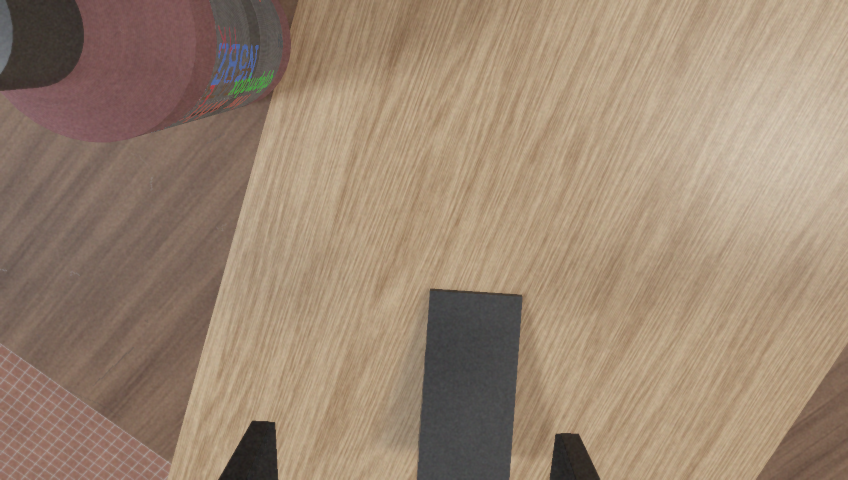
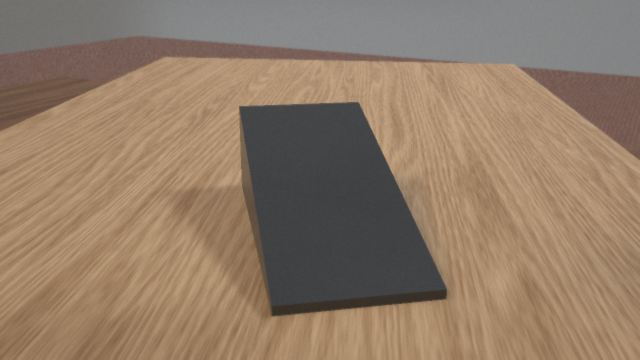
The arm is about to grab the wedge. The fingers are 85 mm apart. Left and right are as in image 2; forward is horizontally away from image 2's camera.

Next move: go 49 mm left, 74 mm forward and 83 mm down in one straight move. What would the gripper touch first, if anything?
Nothing
